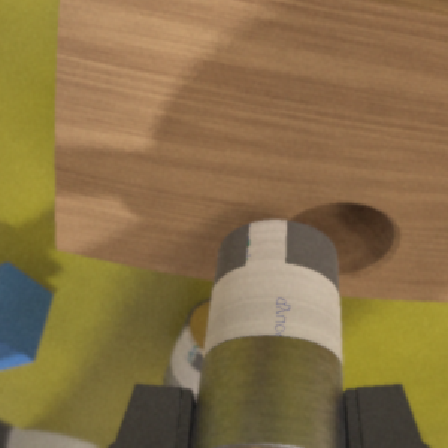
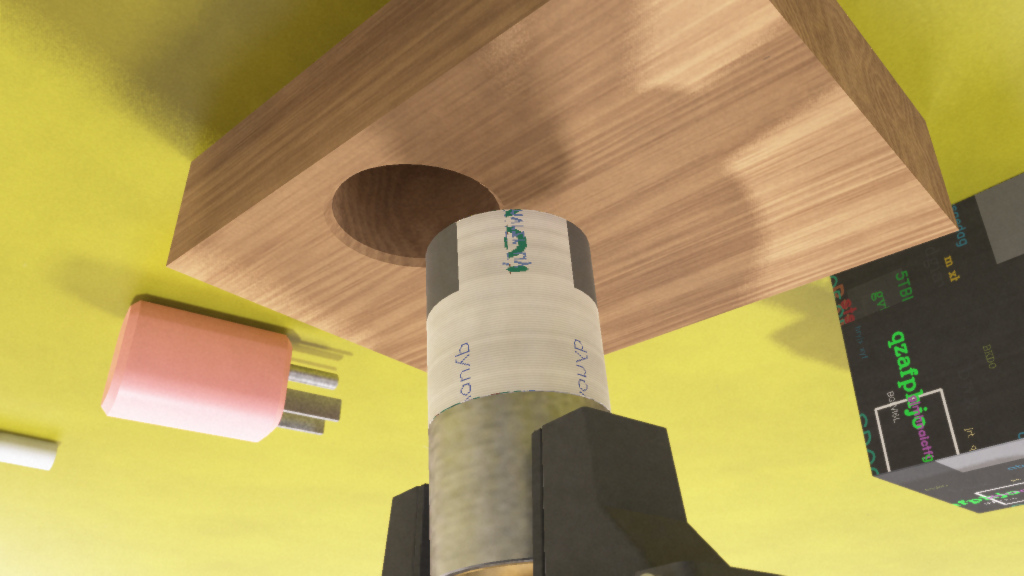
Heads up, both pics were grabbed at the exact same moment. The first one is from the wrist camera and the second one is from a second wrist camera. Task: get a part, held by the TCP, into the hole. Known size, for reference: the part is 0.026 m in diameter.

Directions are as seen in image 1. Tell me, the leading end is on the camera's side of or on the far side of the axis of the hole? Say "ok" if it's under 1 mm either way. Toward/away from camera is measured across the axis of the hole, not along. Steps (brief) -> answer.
Image 1: leading end at (277, 258), hole at (336, 245)
Image 2: leading end at (507, 254), hole at (416, 220)
Let g be the gap along the axis, d the offset away from image 1's camera, and s the offset to the right in image 1
s ≈ -13.6 mm
In image 1 it looks 1.6 mm out along the axis: 0.78 g + 0.62 d + 0.04 s = 1.6
In image 2 it looks 14.7 mm across the axis (right is positive): -0.93 d - 0.37 s = 14.7
Solving: g = 11.0 mm, d = -10.4 mm
=> Camera's side
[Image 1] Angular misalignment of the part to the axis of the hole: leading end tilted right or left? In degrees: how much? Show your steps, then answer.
Leading end at (277, 258)
30 mm back along its center line: (271, 376)
If it were straight, that would be at (279, 380)
The difference has a component of 6.7 px left
At about 5.44 px/mm, that's 6.7 / 5.44 = 1.2 mm
Its back end leans asin(1.2 / 30) = 2° that way, so its leading end points right
=> Right, 2°
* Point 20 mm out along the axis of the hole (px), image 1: (343, 313)
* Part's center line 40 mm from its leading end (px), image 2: (525, 505)
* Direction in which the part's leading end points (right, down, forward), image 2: [-0.06, -0.86, 0.50]
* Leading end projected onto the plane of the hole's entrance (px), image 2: (508, 198)
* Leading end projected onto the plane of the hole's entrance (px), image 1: (277, 222)
